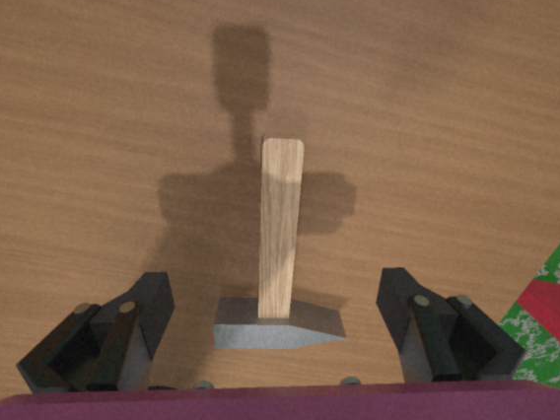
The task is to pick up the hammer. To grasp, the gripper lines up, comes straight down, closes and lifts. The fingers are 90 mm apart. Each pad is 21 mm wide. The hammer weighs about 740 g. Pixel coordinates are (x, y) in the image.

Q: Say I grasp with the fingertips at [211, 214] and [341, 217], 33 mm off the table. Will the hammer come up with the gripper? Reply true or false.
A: false
